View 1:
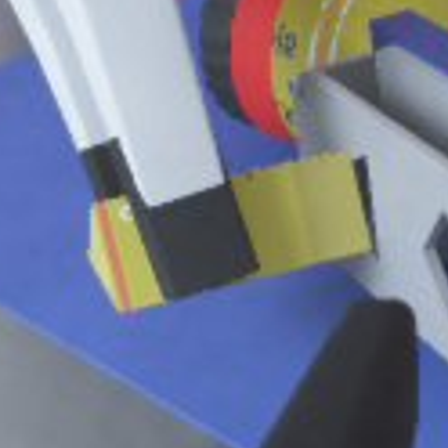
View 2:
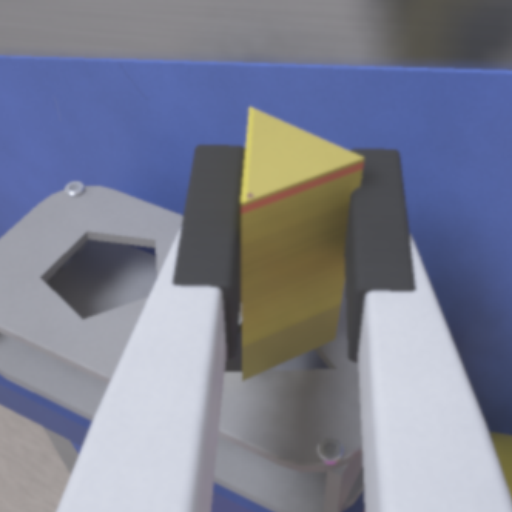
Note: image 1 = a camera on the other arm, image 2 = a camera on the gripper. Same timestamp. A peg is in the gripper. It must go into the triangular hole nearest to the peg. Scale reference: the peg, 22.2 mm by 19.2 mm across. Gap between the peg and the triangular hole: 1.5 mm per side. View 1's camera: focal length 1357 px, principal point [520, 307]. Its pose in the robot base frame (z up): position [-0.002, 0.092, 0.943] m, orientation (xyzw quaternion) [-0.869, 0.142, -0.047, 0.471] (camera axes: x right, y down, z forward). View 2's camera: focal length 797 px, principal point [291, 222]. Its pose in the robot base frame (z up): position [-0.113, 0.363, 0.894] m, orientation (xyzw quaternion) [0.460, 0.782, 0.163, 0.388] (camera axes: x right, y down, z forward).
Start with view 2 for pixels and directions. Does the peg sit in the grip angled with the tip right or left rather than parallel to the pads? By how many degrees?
2° left

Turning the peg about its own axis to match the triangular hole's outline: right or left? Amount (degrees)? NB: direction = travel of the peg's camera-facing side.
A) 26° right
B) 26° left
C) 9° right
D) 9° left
B

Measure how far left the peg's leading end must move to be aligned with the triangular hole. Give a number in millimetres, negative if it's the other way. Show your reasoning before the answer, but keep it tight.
Tip at [275, 336], triangular hole at [269, 340]
Gap along the axis ≈ 1.0 mm
Pushed straight in, it lands at [275, 339]
Its miss has a component of 5.7 px right
Scale that way ≈ 4.66 px/mm
Offset = 5.7 / 4.66 = 1.2 mm
Answer: 1.2

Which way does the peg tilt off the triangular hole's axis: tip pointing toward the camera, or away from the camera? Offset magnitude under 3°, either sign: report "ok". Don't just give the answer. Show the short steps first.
Tip at [275, 336]
50 mm back along its center line: [284, 174]
If it were straight, that would be at [275, 154]
The difference has a component of 18.9 px toward the camera
At about 3.8 px/mm, that's 18.9 / 3.8 = 5.0 mm
Its tail end leans asin(5.0 / 50) = 6° that way, so its tip points away from the camera
Answer: away

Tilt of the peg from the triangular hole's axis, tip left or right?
left

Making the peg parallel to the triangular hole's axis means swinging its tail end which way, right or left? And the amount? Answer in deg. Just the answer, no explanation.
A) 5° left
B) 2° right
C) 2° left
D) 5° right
C
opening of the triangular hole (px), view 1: [356, 197]
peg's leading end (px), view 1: [350, 200]
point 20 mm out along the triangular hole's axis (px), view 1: [273, 226]
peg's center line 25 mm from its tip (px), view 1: [241, 225]
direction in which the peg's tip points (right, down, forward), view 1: [0.87, -0.25, 0.43]
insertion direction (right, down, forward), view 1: [0.83, -0.34, 0.44]
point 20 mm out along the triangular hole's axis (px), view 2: [269, 277]
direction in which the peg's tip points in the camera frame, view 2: [-0.04, 0.65, 0.76]
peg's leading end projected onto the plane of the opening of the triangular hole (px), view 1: [354, 198]

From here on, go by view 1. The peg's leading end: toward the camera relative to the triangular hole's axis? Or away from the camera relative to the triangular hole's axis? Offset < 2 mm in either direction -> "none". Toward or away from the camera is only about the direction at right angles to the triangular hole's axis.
none

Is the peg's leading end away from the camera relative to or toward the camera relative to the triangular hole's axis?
away
